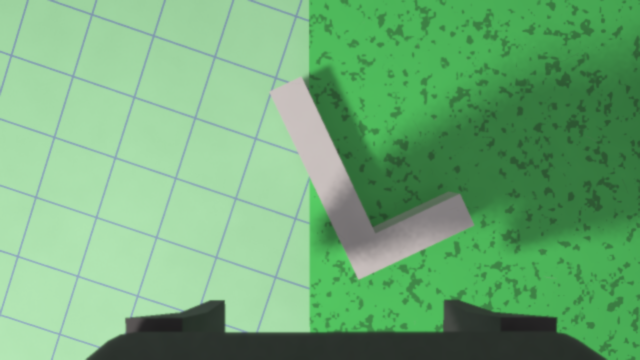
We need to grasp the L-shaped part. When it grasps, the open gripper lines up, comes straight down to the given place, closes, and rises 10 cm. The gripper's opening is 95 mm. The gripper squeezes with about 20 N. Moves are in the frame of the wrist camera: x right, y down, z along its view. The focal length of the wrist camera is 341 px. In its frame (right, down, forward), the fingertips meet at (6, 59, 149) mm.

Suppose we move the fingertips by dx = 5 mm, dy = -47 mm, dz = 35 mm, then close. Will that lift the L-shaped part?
No.
